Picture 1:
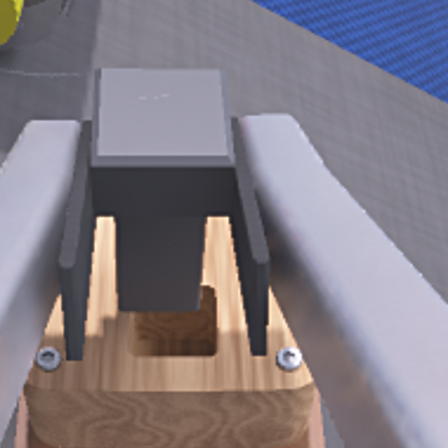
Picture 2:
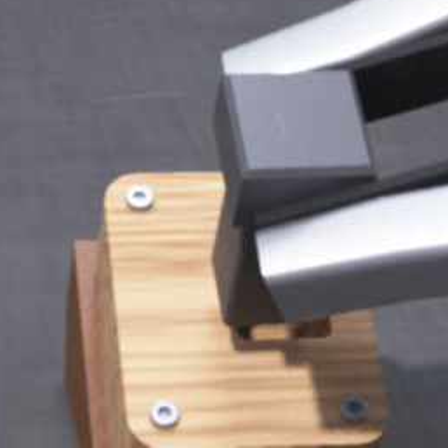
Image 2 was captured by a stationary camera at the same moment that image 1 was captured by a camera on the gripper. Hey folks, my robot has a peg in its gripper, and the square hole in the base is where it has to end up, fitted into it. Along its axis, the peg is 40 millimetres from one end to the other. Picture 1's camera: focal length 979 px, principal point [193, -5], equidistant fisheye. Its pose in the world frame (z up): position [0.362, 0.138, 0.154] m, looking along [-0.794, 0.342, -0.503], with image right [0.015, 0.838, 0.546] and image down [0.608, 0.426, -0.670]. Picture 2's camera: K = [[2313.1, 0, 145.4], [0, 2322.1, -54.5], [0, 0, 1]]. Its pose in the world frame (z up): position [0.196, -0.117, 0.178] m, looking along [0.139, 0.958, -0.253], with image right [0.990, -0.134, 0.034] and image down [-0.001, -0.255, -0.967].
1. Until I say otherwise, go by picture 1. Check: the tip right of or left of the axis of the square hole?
Left
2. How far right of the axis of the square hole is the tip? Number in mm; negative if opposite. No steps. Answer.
-2.5
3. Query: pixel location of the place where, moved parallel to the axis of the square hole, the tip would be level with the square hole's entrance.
[158, 300]
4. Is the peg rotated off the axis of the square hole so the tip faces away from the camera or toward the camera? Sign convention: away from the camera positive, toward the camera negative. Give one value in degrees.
0
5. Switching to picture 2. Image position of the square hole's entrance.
[279, 297]
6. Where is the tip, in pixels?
[260, 287]
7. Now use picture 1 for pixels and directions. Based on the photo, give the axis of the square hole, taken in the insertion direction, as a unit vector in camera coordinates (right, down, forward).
[-0.01, 0.79, 0.61]
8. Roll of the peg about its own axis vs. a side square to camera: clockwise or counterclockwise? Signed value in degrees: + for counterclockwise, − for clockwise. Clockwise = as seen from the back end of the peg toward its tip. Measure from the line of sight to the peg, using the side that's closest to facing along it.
2
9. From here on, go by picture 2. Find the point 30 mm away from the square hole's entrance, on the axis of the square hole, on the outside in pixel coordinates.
[308, 181]
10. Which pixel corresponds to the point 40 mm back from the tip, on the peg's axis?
[299, 119]
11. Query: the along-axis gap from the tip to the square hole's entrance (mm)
6.6 mm
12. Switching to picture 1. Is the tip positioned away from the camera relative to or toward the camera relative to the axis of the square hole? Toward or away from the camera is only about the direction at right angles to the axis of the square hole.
Away
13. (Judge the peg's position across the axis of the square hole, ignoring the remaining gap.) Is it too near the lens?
No
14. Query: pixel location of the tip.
[157, 278]
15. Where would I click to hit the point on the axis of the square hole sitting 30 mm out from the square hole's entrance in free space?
[172, 209]
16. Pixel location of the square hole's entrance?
[173, 320]
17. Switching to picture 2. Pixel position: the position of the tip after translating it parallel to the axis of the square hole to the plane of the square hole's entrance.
[254, 312]
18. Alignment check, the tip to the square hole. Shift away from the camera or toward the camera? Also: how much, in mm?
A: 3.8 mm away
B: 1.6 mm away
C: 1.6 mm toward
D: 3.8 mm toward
A
